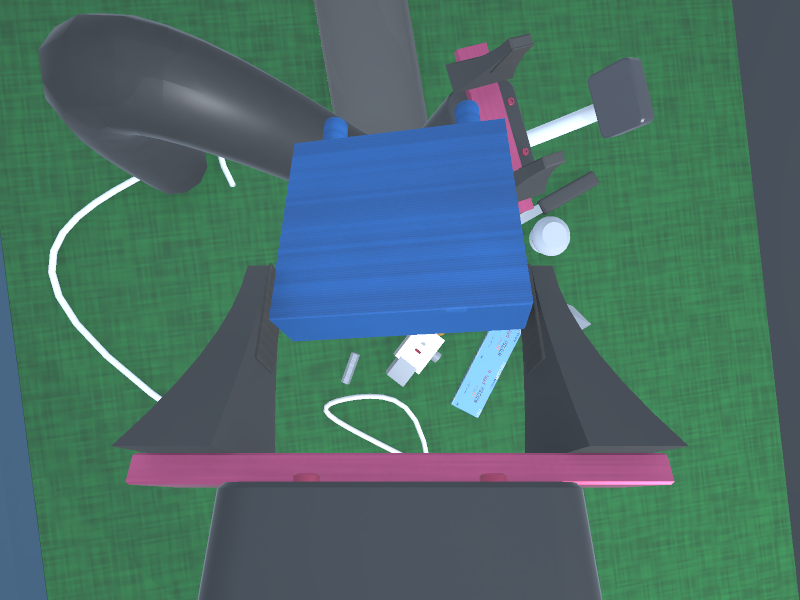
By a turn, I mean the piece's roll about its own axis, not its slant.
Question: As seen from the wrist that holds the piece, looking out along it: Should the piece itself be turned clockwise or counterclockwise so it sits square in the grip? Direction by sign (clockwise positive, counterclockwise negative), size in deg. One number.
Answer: 9
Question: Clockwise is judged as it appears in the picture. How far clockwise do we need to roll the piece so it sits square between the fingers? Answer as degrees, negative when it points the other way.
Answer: 9
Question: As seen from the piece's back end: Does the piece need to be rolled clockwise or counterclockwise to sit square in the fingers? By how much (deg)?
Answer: Clockwise, 9 degrees
